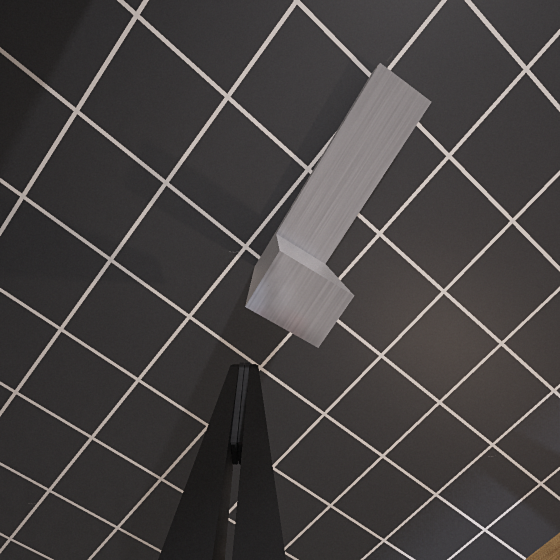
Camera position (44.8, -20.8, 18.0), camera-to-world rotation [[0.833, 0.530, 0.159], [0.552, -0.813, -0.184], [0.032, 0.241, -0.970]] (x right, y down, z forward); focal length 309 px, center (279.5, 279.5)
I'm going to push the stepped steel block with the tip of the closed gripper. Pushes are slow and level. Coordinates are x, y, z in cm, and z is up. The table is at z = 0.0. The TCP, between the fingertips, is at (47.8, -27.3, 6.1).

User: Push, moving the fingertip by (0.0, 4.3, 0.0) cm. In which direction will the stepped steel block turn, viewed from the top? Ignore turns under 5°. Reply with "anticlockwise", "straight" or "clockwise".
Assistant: straight
